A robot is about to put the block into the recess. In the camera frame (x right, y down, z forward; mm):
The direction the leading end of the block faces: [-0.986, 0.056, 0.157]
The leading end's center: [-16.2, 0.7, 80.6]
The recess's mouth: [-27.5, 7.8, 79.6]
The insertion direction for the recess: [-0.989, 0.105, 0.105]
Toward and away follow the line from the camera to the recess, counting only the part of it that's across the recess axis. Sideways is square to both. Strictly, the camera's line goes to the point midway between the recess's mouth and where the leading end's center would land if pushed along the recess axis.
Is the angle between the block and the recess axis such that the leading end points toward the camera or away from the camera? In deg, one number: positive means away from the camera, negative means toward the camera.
3
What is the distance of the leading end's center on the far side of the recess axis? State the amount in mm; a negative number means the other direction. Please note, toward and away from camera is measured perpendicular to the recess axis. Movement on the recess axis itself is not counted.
2.1
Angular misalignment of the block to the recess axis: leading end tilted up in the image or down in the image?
Up
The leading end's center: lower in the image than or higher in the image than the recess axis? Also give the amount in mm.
Higher, 5.9 mm
